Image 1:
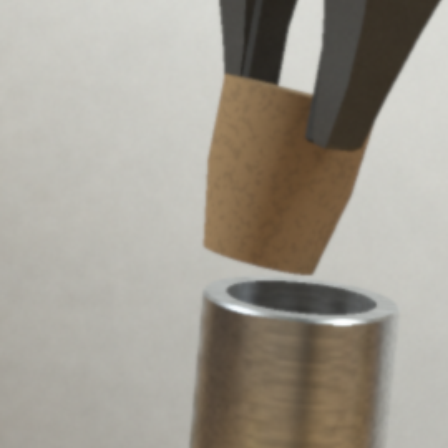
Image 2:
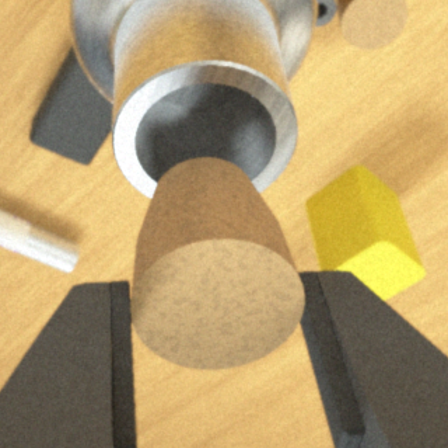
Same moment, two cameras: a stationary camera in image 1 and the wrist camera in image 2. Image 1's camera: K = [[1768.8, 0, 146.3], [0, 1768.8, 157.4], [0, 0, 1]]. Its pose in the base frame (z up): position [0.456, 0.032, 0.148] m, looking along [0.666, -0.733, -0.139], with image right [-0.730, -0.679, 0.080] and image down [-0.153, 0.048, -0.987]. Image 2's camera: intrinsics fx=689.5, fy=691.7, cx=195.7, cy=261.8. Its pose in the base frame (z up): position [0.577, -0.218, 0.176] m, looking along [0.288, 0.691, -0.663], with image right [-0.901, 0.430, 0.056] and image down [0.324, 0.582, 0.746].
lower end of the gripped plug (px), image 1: [258, 259]
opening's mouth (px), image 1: [301, 297]
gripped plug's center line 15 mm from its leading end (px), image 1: [285, 152]
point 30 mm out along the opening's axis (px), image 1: [321, 79]
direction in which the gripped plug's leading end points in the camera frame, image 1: [-0.24, 0.97, 0.08]
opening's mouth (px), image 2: [205, 144]
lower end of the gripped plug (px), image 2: [203, 203]
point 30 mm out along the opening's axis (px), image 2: [222, 308]
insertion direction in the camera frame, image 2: [-0.06, -0.75, 0.66]
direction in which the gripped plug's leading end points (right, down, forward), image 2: [-0.06, -0.62, 0.78]
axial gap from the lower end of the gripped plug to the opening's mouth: 0.0051 m
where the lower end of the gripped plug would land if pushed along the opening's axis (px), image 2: [201, 179]
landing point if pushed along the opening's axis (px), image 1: [254, 296]

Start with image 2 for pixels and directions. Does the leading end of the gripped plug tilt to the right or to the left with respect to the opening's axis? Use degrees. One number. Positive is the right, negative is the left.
-1

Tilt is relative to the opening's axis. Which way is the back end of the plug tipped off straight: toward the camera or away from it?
The back end is tipped toward the camera.

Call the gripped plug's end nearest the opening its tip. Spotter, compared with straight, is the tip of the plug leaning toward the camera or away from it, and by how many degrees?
Away from the camera, 10°

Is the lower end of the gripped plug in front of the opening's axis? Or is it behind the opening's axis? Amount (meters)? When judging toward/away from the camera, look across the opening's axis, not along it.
0.0067 m behind

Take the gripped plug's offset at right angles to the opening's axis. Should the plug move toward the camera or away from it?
toward

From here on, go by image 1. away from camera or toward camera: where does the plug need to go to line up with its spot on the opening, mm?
away from camera, 2.6 mm

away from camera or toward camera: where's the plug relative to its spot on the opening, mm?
toward camera, 2.6 mm

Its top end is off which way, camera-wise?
Away from the camera.

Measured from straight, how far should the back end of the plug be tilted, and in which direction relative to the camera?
4°, toward the camera
